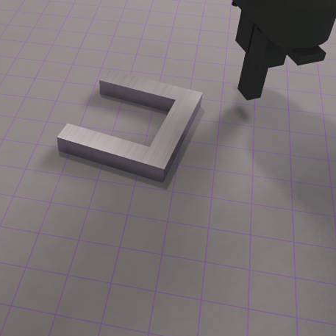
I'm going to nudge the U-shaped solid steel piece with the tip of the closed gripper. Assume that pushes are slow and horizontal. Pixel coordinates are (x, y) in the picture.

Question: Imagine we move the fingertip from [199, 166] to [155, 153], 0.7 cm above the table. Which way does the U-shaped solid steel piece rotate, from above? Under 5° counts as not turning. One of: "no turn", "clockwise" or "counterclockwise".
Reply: clockwise
